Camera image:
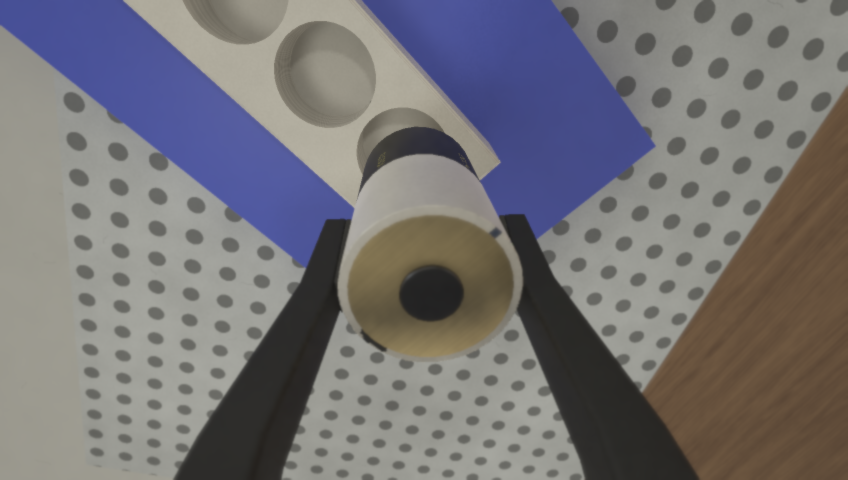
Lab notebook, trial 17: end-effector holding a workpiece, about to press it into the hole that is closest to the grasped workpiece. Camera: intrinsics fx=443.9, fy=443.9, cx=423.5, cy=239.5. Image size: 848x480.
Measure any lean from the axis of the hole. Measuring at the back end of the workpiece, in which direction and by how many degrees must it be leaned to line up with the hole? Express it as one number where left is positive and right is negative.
+2°
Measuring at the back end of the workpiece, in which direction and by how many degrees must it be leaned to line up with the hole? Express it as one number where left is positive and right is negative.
+2°
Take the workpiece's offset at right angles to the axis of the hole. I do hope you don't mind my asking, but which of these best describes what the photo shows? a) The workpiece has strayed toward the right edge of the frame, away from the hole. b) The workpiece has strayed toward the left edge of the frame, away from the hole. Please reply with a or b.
a
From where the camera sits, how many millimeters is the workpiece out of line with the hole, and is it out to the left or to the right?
5.1 mm, to the right
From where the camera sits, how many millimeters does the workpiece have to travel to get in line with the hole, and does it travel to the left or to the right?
5.1 mm, to the left
